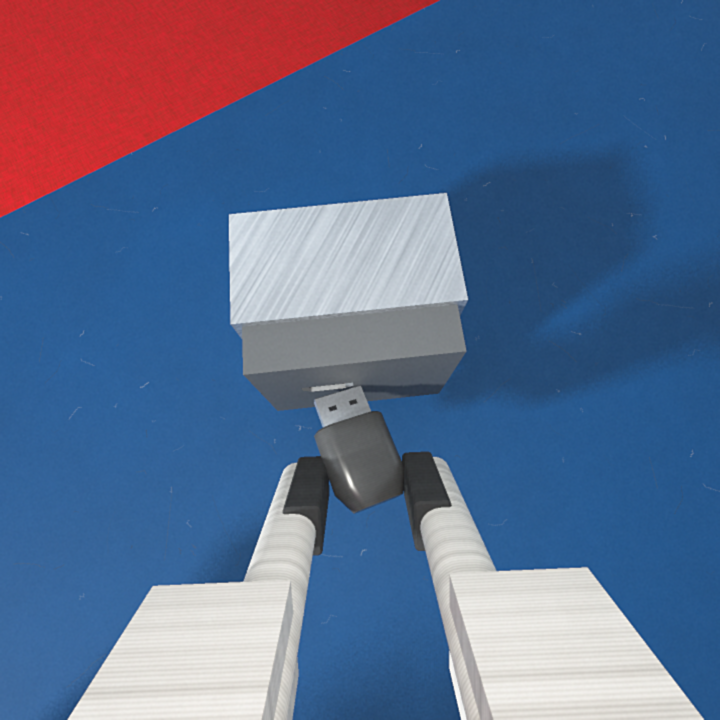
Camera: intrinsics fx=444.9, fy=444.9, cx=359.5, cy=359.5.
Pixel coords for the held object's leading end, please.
(336, 394)
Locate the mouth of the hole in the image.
(328, 387)
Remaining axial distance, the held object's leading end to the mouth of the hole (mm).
2.0 mm
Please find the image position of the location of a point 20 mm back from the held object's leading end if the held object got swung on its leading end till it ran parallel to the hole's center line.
(343, 465)
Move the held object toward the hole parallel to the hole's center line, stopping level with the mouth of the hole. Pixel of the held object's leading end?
(336, 387)
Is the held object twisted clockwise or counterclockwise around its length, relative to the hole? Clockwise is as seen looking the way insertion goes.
Clockwise
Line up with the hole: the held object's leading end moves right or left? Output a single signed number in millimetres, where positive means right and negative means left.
-2.3
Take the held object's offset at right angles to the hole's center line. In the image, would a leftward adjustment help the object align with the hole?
Yes
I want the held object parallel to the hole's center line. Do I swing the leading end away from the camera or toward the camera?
Toward
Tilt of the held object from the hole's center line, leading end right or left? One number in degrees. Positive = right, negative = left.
-15
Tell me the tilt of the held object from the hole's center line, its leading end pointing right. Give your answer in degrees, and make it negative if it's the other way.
-15
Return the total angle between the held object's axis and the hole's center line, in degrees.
16
